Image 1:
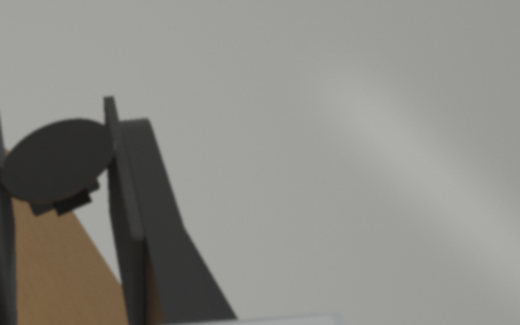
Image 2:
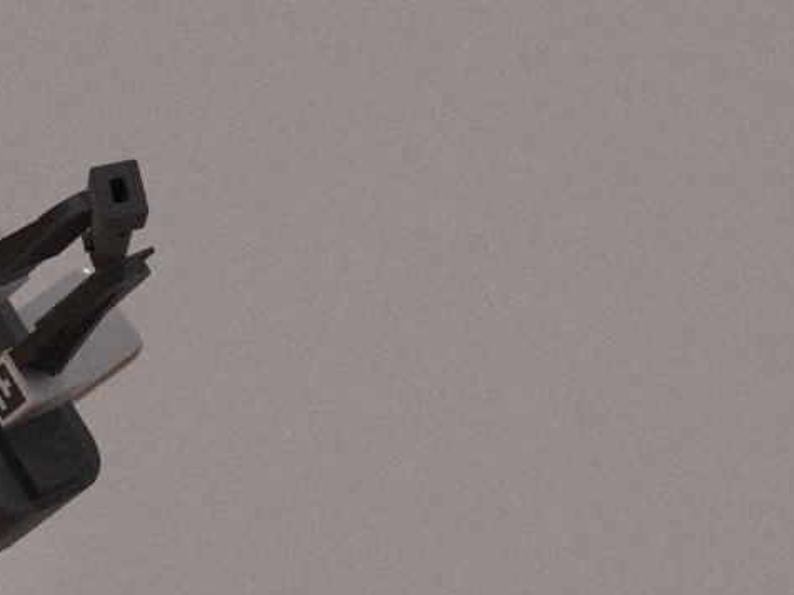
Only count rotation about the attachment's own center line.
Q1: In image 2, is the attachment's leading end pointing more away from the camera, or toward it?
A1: toward
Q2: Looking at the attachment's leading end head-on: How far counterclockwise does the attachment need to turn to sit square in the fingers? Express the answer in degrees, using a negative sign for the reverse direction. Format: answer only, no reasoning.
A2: 18
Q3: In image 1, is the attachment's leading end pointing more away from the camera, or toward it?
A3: away
